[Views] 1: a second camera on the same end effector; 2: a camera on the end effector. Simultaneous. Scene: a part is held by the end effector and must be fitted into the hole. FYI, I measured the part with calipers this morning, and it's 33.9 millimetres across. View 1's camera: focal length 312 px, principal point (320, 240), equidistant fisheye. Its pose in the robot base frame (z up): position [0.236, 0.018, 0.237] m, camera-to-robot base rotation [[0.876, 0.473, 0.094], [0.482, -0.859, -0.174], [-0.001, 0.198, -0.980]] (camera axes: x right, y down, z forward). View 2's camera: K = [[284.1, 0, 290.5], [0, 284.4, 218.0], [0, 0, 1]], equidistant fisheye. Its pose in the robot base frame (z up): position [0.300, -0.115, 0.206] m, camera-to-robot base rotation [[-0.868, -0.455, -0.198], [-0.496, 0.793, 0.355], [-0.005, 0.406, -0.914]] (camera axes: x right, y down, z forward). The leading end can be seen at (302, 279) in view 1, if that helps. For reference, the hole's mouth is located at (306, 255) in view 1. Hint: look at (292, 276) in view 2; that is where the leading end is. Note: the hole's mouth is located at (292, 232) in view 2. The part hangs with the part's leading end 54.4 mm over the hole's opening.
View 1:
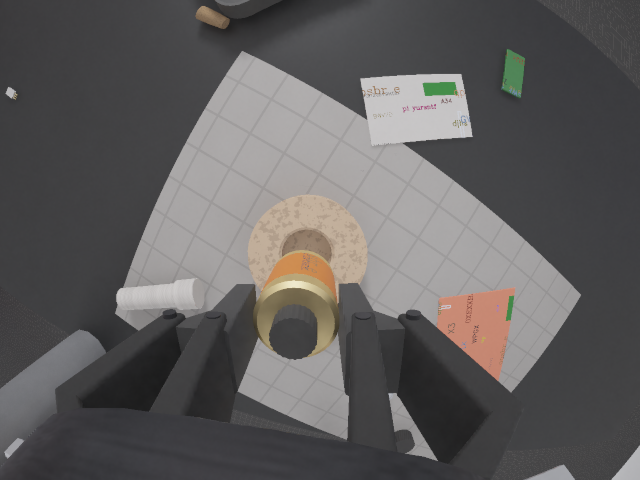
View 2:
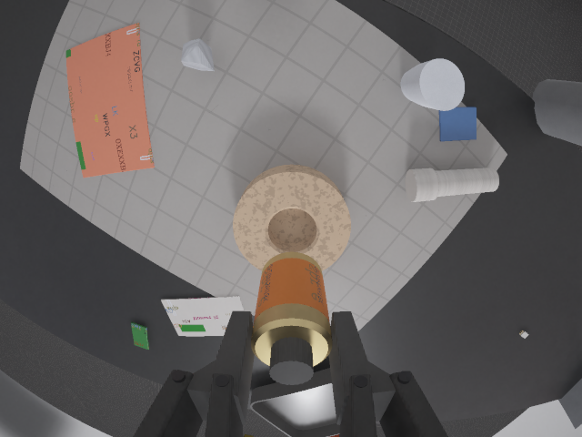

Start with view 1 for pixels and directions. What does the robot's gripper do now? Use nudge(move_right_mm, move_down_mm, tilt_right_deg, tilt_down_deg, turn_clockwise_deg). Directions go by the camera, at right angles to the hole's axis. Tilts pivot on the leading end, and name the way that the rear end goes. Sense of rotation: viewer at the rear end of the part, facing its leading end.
nudge(-0.2, 0.0, 0, 0, 0)
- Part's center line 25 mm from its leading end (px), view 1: (299, 296)
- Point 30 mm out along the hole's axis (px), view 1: (304, 266)
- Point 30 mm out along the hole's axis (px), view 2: (292, 253)
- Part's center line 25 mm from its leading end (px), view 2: (291, 305)
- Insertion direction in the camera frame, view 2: [0.00, -0.41, 0.91]
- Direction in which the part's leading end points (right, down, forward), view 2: [0.01, -0.41, 0.91]
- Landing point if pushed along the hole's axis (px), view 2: (292, 232)
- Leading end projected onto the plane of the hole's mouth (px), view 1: (306, 255)
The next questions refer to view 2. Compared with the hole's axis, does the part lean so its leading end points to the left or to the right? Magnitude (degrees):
0°
